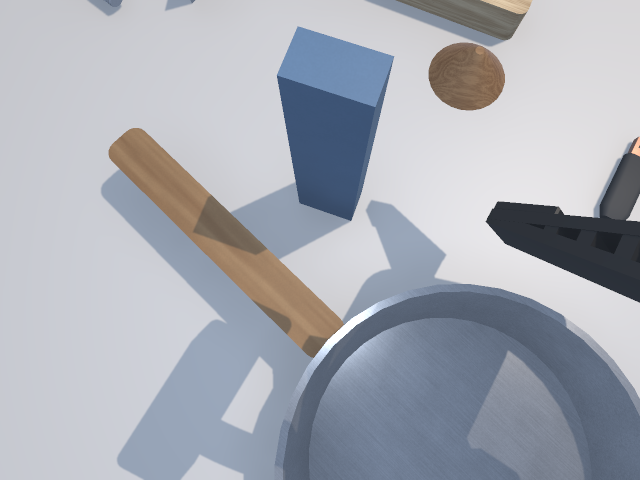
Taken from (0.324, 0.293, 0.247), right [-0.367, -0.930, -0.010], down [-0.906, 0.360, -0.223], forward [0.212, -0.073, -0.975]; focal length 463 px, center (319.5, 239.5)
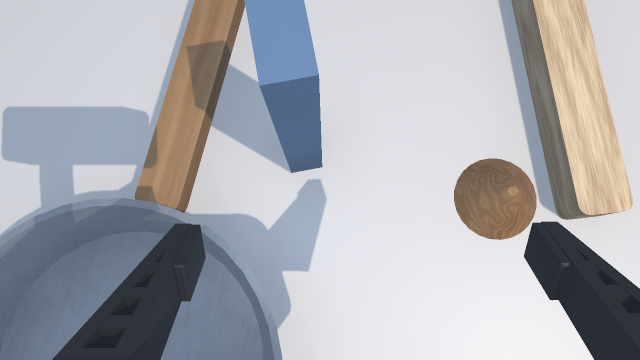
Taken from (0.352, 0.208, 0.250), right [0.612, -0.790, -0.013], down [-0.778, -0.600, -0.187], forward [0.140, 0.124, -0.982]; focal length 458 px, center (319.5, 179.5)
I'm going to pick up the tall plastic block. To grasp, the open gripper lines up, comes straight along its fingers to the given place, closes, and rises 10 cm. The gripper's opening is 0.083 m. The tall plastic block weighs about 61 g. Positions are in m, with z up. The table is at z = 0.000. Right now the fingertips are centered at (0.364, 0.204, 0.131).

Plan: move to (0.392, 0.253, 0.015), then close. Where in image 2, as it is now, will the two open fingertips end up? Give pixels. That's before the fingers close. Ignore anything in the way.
(226, 154) and (383, 153)

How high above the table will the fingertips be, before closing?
0.015 m

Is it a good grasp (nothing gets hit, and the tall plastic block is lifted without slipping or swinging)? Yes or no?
Yes

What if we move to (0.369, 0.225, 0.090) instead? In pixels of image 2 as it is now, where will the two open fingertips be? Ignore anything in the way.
(198, 199) and (433, 197)

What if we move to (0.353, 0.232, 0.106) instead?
(136, 218) and (398, 216)

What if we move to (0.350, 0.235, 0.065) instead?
(167, 231) and (373, 230)

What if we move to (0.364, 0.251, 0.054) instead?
(168, 184) and (358, 183)
